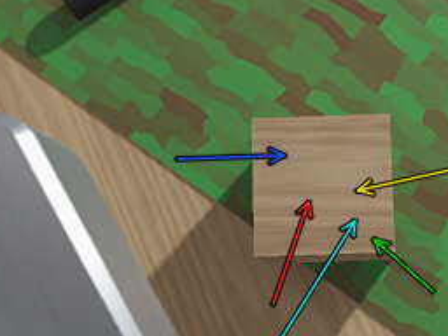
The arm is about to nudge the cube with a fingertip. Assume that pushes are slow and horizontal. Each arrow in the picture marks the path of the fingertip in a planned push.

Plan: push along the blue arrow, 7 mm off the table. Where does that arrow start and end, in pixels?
From (177, 159) to (283, 155)

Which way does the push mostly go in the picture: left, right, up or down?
right

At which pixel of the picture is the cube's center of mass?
(326, 193)

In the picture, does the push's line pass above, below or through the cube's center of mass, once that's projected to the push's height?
Above it

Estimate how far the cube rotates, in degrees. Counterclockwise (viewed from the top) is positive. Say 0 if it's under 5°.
-17
